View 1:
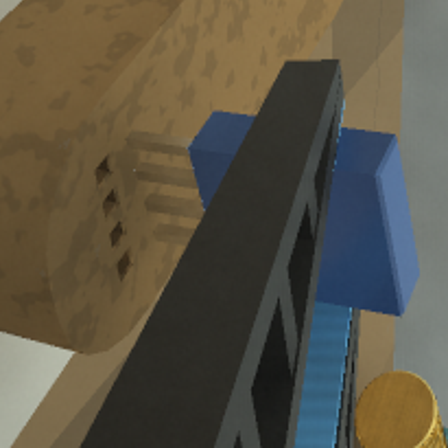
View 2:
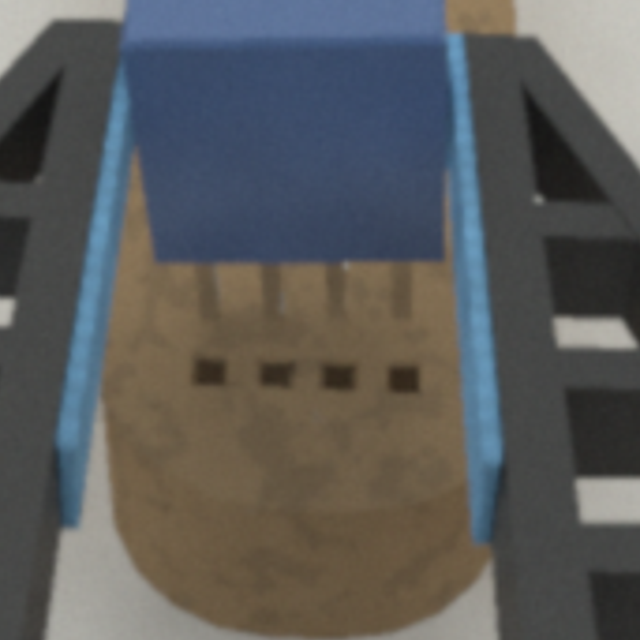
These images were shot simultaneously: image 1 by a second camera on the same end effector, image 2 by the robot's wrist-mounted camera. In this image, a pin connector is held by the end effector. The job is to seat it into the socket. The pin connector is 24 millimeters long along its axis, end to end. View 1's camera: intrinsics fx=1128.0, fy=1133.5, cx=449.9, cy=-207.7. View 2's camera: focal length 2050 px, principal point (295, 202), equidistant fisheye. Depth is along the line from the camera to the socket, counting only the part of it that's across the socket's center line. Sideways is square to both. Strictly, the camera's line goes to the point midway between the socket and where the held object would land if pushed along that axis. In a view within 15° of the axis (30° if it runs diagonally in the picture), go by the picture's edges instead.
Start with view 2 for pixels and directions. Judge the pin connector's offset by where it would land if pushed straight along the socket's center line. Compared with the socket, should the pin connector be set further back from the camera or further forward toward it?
Further forward
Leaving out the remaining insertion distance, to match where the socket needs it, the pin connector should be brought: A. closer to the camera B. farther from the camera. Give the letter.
A
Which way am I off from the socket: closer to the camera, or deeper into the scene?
Deeper into the scene.
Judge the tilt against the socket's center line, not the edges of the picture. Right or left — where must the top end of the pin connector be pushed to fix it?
It must be pushed to the right.
